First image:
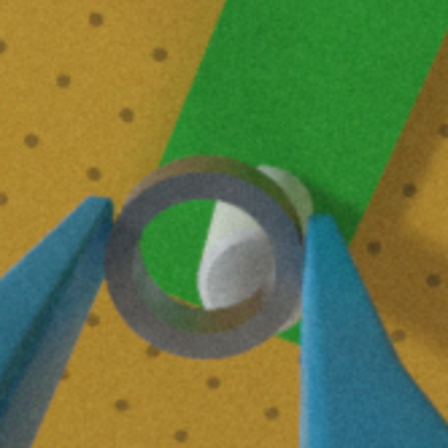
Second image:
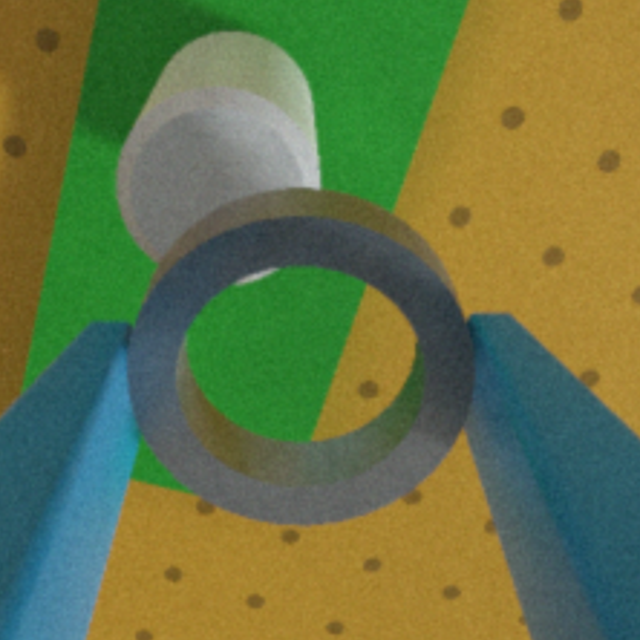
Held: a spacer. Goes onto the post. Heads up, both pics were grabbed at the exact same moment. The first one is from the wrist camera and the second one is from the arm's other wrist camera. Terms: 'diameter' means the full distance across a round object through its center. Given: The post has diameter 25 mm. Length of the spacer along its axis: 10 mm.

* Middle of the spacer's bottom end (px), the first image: (208, 245)
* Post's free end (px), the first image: (255, 286)
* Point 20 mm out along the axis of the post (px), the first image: (250, 334)
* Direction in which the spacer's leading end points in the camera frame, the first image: [0.00, -0.18, 0.98]
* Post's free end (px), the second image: (217, 195)
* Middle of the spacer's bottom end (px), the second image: (300, 343)
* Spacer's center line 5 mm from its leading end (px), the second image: (300, 362)
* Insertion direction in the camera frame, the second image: [0.00, -0.47, 0.88]
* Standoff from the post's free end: 12.5 mm
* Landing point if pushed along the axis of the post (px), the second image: (299, 300)
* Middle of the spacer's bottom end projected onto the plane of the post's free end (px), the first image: (215, 221)
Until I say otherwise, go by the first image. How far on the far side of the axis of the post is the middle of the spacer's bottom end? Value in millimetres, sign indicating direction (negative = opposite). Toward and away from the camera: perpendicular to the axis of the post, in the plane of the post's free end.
-13.0
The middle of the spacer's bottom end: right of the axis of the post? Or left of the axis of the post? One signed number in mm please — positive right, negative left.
-10.9
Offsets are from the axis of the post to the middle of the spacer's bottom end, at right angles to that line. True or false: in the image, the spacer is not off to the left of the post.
False
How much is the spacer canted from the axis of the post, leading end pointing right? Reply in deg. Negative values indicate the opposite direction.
-1
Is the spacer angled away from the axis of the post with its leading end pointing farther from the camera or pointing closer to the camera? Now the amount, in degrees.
0°
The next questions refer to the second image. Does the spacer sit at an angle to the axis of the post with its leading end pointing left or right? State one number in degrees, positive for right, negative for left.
1
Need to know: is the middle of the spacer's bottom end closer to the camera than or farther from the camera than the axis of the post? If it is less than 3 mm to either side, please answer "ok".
Farther
